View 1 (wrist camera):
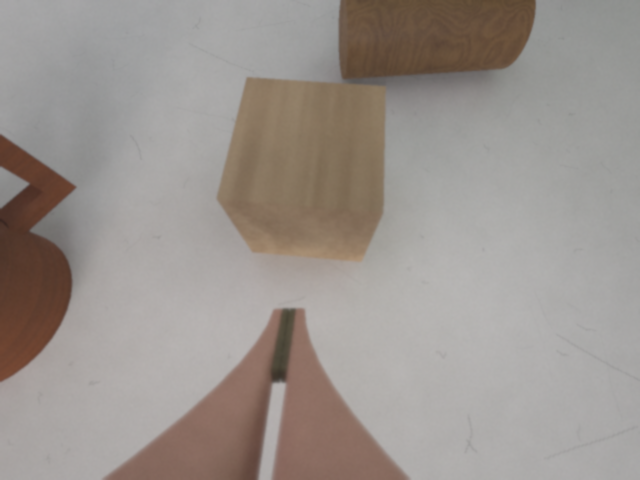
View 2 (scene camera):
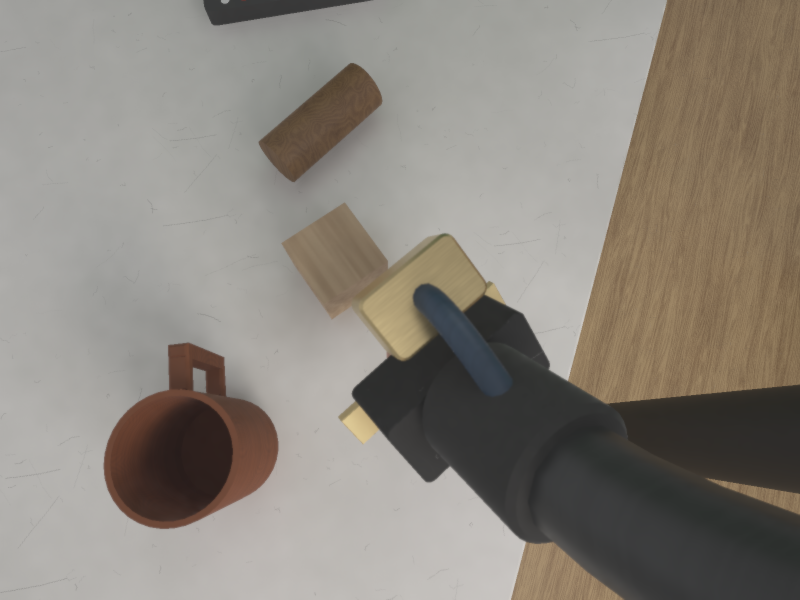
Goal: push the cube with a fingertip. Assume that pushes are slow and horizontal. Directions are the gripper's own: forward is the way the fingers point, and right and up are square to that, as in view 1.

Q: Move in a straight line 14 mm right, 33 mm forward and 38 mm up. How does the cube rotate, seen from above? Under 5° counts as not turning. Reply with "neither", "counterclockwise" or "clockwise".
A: counterclockwise

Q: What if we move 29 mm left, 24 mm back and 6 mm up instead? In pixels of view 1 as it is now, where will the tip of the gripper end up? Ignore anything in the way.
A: (164, 347)
